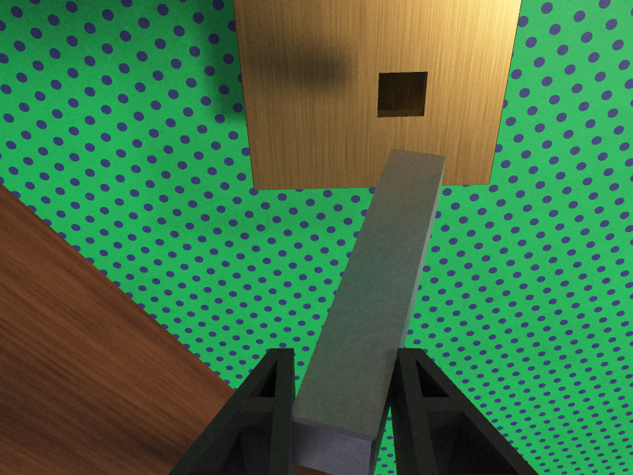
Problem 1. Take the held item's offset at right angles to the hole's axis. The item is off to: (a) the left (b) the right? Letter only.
a

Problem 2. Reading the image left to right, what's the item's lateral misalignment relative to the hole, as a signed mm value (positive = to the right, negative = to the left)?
-1 mm

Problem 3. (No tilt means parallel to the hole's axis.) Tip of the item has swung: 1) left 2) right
2

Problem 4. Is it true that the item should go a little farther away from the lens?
Yes

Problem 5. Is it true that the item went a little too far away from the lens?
No
